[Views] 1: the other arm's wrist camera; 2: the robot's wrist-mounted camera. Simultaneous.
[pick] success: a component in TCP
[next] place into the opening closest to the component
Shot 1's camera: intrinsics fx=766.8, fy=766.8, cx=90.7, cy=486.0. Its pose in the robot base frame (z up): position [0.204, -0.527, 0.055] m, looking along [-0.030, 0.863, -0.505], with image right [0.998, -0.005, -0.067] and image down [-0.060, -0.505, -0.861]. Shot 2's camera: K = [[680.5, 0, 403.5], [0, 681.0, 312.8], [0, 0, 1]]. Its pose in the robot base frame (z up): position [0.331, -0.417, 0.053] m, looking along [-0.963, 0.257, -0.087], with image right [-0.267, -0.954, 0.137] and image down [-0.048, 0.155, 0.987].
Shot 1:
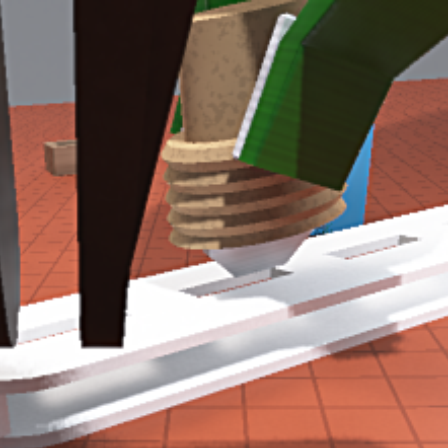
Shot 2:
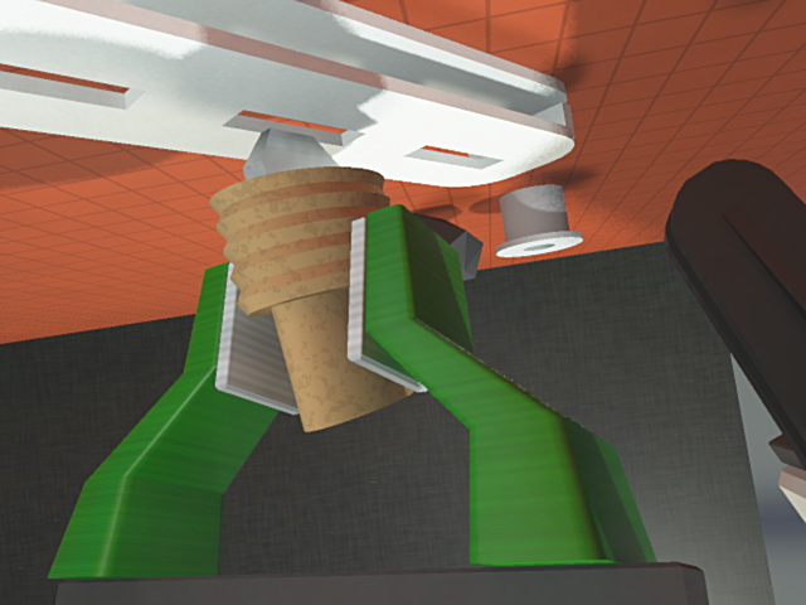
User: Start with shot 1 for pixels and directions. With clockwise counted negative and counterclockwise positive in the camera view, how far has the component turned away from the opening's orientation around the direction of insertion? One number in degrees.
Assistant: -16°
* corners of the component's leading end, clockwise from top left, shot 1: (231, 274), (281, 261), (286, 264), (235, 277)
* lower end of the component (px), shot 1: (258, 269)

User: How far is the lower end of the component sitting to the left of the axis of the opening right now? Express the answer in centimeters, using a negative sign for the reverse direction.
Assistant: -0.4

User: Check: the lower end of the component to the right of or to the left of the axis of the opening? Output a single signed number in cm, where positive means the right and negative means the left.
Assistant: 0.4

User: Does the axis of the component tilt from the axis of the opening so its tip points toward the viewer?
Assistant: no

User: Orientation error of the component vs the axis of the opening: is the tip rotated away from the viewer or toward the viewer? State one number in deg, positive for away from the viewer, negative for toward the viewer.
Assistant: 7
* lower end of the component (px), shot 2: (287, 134)
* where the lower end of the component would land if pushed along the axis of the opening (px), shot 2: (286, 121)

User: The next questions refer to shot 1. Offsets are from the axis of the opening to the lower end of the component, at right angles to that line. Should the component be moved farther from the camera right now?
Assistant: No

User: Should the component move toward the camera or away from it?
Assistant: toward
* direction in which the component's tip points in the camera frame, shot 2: [-0.27, -0.96, 0.03]
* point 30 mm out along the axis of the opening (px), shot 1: (241, 112)
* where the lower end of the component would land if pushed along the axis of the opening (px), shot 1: (258, 280)
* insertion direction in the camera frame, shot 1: [0.07, 0.86, 0.50]
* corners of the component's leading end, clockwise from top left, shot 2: (261, 132), (270, 127), (312, 136), (303, 140)
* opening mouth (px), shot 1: (236, 281)

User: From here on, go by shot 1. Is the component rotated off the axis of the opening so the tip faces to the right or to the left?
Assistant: right

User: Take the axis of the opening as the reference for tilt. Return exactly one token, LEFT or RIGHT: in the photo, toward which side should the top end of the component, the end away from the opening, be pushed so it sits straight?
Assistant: RIGHT
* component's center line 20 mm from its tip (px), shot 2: (321, 257)
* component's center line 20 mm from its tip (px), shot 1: (255, 163)
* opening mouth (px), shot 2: (298, 130)
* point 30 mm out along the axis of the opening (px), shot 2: (321, 312)
